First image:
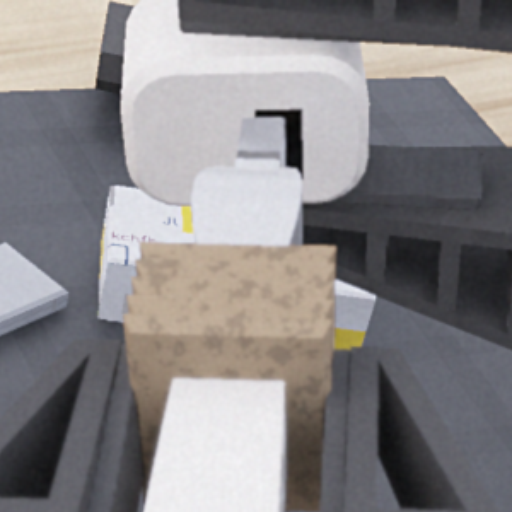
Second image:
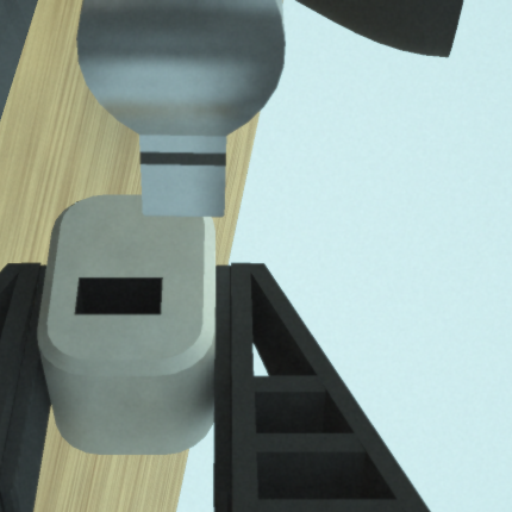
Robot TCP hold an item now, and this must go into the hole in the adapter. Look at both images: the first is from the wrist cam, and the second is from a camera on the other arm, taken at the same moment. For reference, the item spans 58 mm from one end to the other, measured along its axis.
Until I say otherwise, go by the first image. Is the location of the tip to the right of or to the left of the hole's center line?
left
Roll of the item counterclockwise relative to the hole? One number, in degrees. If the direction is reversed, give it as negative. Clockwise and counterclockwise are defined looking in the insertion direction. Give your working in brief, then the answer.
Across its tip, its midline runs from (243, 150) to (285, 151)
Matched to the hole, that would run from (243, 150) to (285, 151)
So it's rolled about 0°
Answer: 0
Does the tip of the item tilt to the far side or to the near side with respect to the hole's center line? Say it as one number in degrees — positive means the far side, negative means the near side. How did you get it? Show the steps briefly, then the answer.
If it were straight, the item would be seen about 34° from end-on
It's seen about 33° from end-on
Its tail end leans 34 - 33 = 1° to the near side, so its tip points to the far side
Answer: +1
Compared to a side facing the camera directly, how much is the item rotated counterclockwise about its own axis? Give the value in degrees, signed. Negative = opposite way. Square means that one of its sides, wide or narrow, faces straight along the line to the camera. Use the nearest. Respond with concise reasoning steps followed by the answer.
Across its tip, its midline runs from (243, 150) to (285, 151)
Square to the camera, that would run from (244, 148) to (285, 154)
So it's rolled about 7° counterclockwise
Answer: +7
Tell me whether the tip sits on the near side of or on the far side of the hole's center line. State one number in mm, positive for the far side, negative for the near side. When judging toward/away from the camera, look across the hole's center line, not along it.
-7.2
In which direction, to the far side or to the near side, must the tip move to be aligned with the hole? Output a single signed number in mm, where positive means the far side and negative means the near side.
+7.2
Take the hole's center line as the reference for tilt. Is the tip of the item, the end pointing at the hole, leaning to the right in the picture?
Yes
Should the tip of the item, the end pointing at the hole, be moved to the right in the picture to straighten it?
No
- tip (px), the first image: (264, 151)
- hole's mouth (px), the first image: (279, 145)
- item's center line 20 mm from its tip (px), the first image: (249, 274)
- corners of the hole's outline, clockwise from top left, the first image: (253, 109), (303, 108), (303, 180), (256, 181)
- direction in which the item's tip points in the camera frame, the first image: [0.03, -0.69, 0.72]
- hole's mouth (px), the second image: (119, 295)
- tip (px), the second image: (184, 203)
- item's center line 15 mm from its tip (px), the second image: (183, 70)
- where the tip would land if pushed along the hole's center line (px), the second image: (187, 283)
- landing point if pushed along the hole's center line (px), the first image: (261, 87)
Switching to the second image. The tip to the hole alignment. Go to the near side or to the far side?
near side
